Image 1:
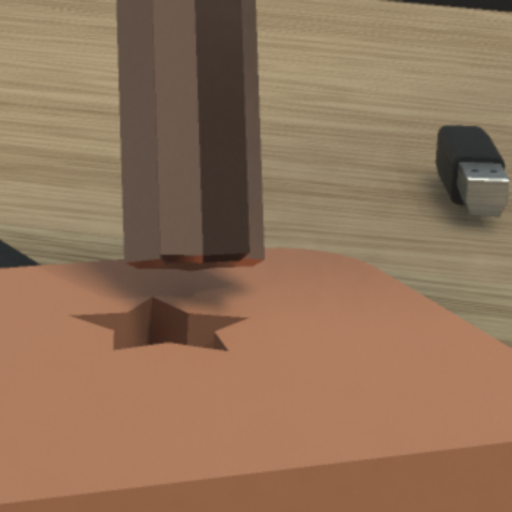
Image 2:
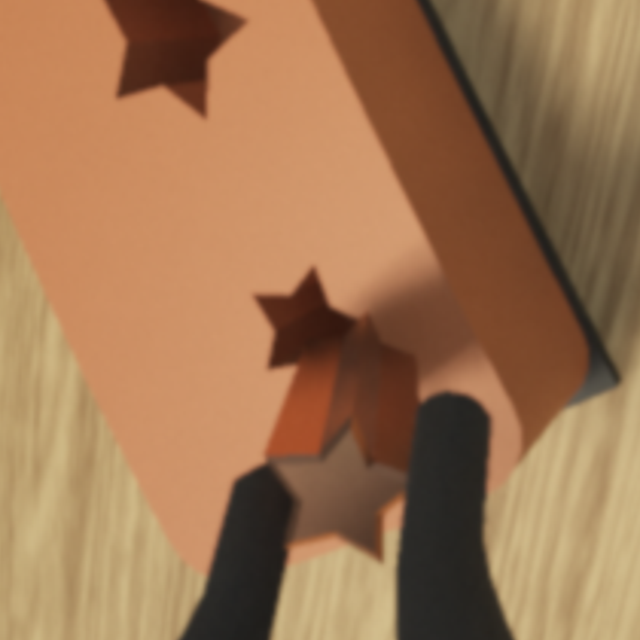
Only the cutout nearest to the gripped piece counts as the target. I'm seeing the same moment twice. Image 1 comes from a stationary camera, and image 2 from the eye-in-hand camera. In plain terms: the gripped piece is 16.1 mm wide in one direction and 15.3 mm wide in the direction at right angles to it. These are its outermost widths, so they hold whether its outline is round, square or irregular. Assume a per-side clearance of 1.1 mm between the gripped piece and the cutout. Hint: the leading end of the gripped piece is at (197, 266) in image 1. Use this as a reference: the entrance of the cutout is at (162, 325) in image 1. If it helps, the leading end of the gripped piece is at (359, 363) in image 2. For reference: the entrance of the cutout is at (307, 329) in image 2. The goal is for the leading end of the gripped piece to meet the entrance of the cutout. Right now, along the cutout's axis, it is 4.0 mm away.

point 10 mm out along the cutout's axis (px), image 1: (167, 238)
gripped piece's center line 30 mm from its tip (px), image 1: (189, 1)
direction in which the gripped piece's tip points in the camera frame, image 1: [0.04, 1.00, -0.06]
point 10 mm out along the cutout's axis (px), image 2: (277, 346)
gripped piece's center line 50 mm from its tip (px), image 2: (346, 453)
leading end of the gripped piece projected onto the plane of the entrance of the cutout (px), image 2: (370, 356)
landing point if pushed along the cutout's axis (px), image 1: (196, 299)

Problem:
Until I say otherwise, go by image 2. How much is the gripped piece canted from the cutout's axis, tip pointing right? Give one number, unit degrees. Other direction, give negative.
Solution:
-22

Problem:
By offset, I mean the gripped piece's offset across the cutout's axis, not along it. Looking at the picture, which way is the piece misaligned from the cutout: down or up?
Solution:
Down

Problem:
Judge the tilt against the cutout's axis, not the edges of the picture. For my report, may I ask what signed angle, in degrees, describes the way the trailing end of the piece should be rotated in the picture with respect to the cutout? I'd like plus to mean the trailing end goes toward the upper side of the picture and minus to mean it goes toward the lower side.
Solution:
-6°

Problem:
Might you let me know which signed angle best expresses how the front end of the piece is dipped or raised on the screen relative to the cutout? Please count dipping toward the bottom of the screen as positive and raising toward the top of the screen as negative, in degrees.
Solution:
+6°
